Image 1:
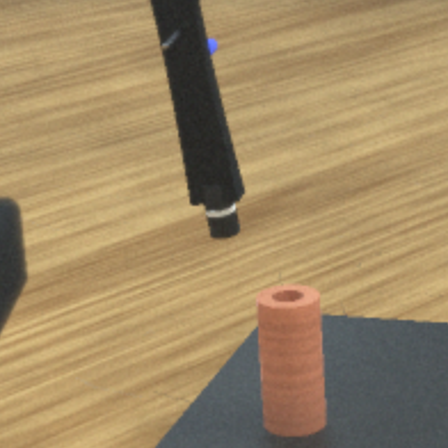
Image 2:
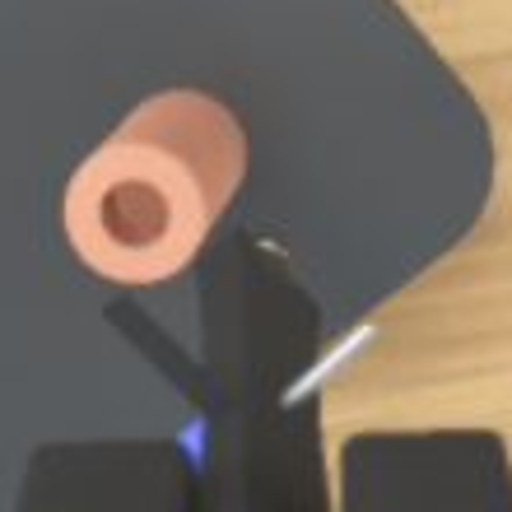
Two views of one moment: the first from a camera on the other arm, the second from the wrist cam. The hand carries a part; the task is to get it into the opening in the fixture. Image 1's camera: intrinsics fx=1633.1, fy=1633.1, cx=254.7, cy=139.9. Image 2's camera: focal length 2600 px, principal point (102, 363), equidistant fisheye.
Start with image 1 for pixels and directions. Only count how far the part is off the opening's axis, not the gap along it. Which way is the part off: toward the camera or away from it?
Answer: Toward the camera, 5.6 mm.

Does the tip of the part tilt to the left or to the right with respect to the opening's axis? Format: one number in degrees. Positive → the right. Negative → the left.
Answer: 8

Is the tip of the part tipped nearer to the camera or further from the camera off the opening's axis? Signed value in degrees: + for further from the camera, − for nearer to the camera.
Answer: 3

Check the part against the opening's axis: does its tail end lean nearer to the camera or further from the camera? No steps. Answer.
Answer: nearer

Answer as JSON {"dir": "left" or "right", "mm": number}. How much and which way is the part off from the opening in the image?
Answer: {"dir": "left", "mm": 9.4}

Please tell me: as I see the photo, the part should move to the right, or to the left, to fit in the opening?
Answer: To the right
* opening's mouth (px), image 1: (287, 296)
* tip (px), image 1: (225, 233)
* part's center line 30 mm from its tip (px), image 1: (186, 53)
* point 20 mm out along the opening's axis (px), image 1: (281, 179)
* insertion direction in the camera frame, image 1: [0.06, 0.96, 0.27]
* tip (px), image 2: (257, 260)
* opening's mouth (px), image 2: (134, 214)
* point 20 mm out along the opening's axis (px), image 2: (81, 280)
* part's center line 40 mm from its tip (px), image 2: (265, 461)
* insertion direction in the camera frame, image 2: [0.19, -0.28, 0.94]
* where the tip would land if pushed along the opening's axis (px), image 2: (280, 217)
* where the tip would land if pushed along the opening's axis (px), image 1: (230, 312)

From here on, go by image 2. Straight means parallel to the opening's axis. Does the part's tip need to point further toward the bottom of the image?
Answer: Yes
